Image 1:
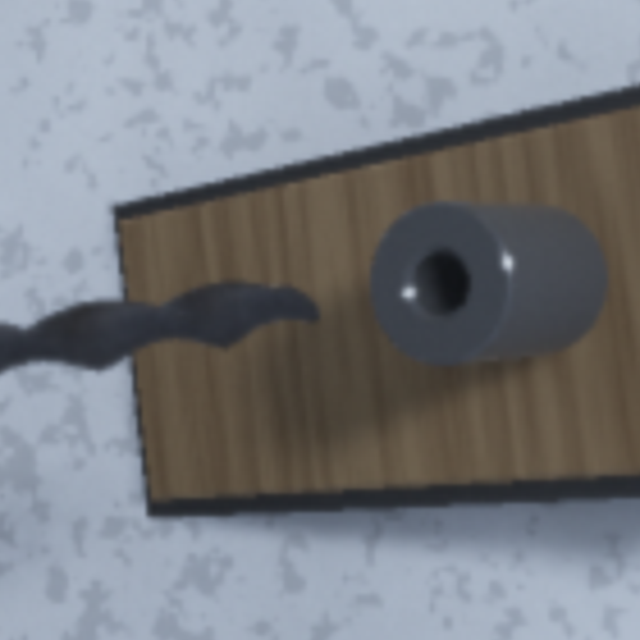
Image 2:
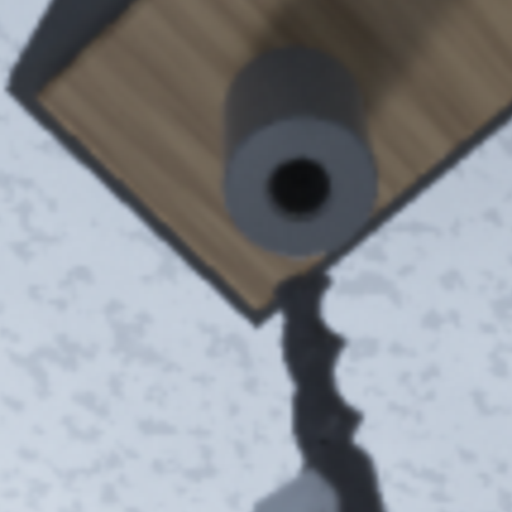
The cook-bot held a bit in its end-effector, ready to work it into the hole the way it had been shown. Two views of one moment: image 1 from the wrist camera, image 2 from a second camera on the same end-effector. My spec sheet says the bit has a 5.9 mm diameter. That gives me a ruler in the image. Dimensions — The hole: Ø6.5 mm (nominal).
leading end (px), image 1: (297, 303)
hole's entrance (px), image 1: (436, 283)
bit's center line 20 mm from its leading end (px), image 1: (139, 329)
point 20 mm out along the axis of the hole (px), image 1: (321, 288)
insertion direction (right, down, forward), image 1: [0.71, -0.04, 0.71]
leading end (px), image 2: (303, 285)
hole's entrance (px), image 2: (300, 188)
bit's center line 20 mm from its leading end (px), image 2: (319, 373)
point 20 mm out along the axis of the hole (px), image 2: (310, 275)
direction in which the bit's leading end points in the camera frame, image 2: [-0.02, -0.45, 0.89]
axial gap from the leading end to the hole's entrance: 24 mm
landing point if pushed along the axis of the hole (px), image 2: (293, 180)
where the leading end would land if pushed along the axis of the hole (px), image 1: (437, 296)
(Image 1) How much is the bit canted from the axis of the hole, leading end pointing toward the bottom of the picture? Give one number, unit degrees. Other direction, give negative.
-4
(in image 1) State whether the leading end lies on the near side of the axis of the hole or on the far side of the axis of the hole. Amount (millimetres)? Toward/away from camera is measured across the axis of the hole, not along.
0 mm
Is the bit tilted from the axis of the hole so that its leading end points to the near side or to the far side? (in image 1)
near side
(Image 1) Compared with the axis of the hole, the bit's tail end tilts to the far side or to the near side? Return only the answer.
far side
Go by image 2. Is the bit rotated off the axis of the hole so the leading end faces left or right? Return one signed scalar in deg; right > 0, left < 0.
-2
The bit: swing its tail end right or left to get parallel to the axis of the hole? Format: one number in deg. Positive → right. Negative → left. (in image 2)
-2
